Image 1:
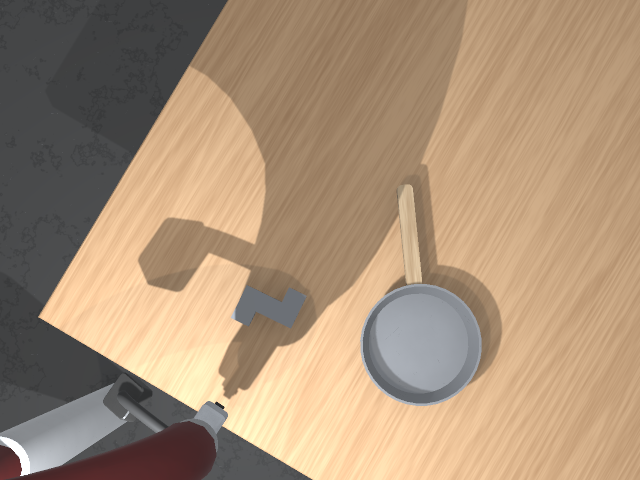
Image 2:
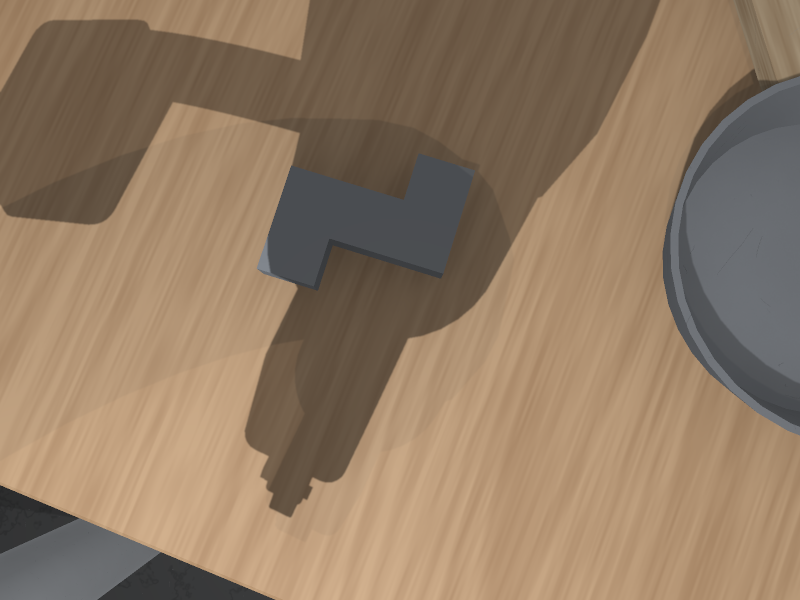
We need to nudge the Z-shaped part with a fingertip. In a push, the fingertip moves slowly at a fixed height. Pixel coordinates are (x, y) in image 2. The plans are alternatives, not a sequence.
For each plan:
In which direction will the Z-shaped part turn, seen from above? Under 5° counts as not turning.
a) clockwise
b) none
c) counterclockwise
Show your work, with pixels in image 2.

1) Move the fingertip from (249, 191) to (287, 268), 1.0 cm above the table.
Center of mass: (367, 223)
Looking along the push, its line passes 4.4 cm right of the center of mass.
Pushing on the right turns it counterclockwise.
Answer: c

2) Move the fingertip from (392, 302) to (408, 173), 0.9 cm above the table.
Center of mass: (367, 223)
Looking along the push, its line passes 1.7 cm right of the center of mass.
Pushing on the right turns it counterclockwise.
Answer: c
